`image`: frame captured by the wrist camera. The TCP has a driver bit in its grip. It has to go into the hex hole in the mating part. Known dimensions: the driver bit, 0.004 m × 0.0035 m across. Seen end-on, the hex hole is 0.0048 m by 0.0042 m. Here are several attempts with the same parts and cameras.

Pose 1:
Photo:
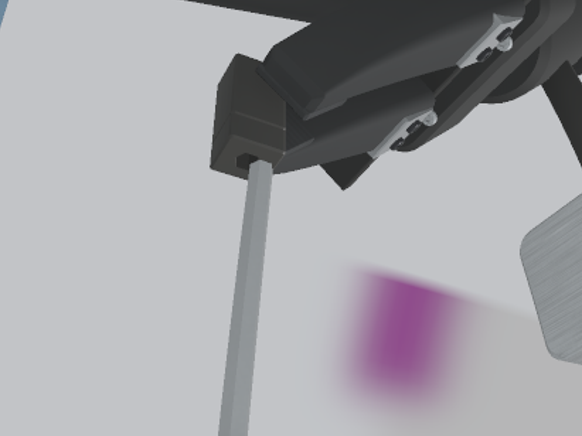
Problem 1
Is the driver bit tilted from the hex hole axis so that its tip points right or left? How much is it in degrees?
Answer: right, 3°
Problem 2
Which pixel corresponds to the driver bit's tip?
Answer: (261, 167)
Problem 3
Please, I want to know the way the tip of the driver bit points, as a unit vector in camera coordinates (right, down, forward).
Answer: [0.07, -0.90, 0.42]

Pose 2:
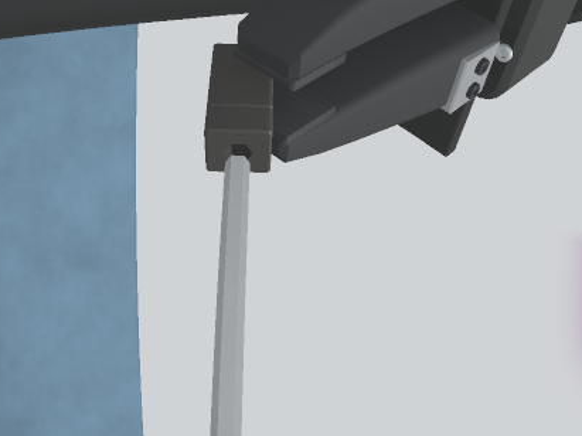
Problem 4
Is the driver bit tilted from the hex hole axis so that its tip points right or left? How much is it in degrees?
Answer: 0°
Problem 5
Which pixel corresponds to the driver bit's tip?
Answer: (237, 161)
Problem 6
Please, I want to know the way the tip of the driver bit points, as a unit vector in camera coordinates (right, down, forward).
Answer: [0.00, -0.91, 0.40]

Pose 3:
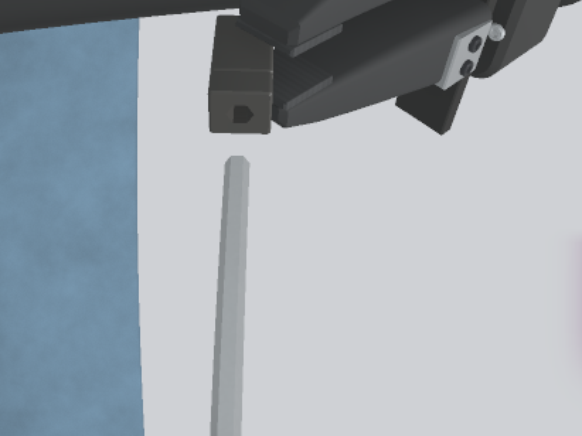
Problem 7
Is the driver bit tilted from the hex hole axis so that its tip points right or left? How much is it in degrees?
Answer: 0°
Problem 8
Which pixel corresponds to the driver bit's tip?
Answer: (237, 161)
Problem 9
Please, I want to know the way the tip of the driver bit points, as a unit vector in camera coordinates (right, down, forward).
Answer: [0.00, -0.91, 0.41]

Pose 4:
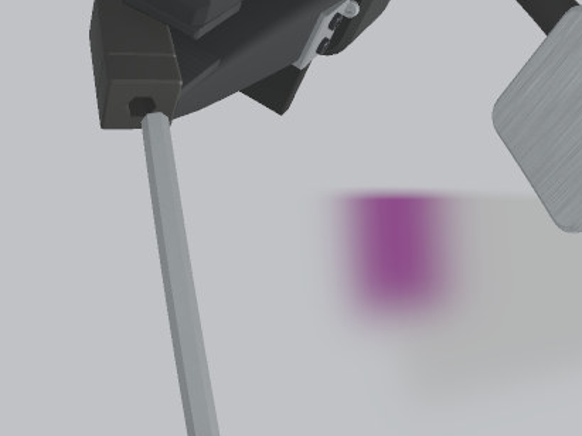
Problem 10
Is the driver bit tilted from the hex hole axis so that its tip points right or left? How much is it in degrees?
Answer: right, 3°
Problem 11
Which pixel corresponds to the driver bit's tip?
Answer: (154, 118)
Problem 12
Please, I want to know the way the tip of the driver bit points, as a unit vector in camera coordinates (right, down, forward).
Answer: [-0.19, -0.97, 0.16]

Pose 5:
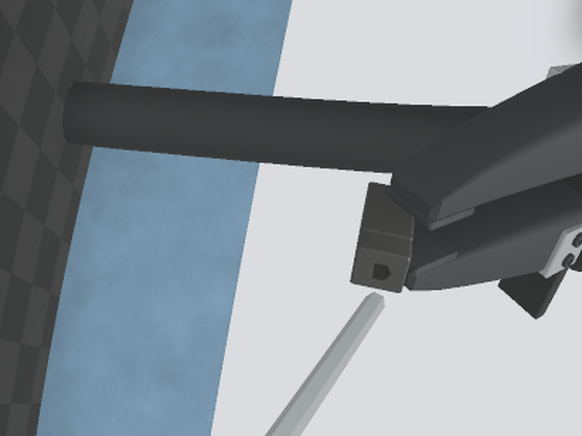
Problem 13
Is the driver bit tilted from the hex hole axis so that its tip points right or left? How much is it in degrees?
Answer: right, 13°
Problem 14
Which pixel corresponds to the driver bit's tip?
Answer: (375, 300)
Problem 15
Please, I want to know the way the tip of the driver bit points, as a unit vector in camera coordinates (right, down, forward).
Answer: [0.40, -0.53, 0.75]

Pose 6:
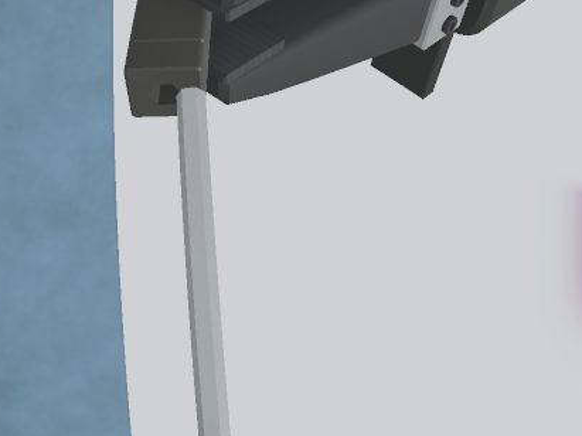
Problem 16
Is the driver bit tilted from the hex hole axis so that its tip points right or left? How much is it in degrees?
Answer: left, 7°
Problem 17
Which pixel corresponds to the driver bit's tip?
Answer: (190, 92)
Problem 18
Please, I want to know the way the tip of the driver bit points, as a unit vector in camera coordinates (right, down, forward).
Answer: [-0.09, -1.00, 0.05]

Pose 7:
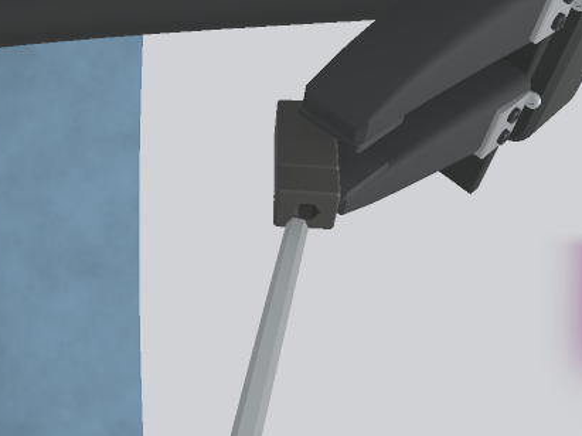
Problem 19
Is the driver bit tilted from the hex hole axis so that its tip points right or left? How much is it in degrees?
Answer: right, 9°
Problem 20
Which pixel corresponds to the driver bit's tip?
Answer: (297, 225)
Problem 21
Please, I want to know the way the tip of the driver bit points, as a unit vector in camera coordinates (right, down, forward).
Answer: [0.17, -0.76, 0.63]

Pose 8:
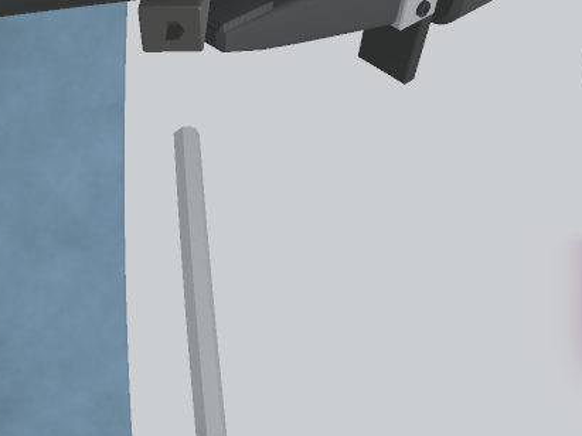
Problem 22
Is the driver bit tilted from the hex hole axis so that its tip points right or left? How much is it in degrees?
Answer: left, 9°
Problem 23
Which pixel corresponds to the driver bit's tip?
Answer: (186, 132)
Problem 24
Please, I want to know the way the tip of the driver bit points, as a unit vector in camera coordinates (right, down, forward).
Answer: [-0.12, -0.96, 0.26]
